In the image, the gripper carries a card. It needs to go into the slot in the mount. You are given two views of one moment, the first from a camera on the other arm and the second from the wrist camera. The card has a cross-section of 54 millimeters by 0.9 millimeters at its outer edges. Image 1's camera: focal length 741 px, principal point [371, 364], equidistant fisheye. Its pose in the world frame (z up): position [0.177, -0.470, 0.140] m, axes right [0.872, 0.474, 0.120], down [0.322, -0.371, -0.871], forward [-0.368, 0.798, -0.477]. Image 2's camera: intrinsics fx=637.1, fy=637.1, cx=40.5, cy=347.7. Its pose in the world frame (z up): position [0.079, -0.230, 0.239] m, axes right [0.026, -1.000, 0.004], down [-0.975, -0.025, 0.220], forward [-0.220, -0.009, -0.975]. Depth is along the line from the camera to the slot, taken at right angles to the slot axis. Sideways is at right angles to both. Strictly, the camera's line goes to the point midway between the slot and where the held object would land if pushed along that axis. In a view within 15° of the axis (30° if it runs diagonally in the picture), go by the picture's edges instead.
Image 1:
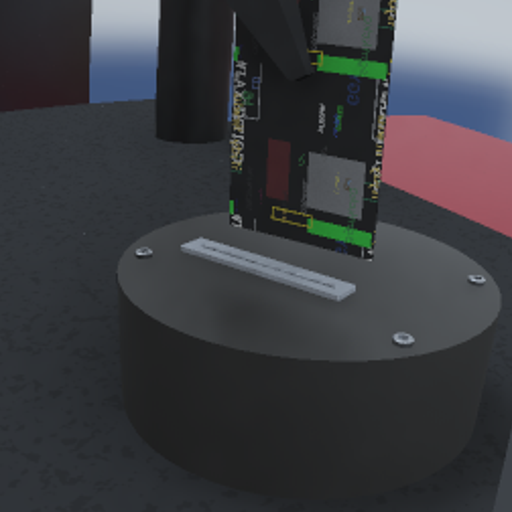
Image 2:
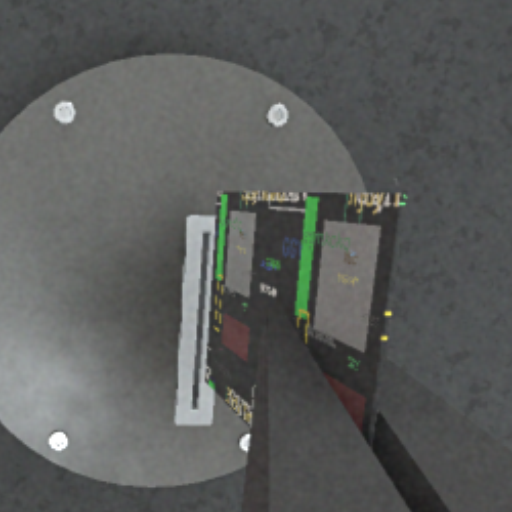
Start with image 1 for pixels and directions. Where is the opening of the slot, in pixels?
[264, 264]

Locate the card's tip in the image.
[297, 241]

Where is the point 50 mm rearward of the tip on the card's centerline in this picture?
[306, 87]

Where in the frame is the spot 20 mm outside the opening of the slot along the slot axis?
[268, 207]

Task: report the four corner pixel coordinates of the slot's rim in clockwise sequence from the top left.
[200, 245], [203, 244], [335, 285], [332, 287]

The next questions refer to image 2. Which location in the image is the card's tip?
[212, 289]

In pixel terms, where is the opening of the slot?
[200, 324]

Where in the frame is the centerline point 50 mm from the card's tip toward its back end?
[283, 327]

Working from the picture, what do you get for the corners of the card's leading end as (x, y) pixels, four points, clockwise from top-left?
[216, 196], [220, 196], [207, 376], [204, 376]

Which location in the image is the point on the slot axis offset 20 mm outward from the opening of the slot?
[218, 337]

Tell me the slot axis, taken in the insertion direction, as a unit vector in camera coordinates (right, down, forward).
[0.00, -0.22, 0.98]

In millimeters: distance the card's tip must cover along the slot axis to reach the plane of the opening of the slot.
11.2 mm

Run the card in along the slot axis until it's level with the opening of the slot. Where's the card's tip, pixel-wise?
[202, 284]

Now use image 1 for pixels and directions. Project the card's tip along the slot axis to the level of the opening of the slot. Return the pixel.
[294, 273]

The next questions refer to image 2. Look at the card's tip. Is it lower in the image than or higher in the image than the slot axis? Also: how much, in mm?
higher, 10.2 mm

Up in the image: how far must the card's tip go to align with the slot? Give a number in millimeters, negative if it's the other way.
-10.2

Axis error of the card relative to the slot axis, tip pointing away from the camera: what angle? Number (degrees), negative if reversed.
-2

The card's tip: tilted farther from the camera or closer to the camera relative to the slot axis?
closer

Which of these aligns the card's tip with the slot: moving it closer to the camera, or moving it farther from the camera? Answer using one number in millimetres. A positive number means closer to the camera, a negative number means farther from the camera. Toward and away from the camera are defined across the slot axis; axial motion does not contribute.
-6.4

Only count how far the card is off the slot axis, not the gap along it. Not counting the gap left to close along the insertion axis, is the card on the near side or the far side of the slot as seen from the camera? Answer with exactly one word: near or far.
near

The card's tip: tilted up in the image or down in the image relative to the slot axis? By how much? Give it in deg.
0°

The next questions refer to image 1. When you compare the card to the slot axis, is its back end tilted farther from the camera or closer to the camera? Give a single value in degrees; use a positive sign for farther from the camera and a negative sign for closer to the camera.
-1

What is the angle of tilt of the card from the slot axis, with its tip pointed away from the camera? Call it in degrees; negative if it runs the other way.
1
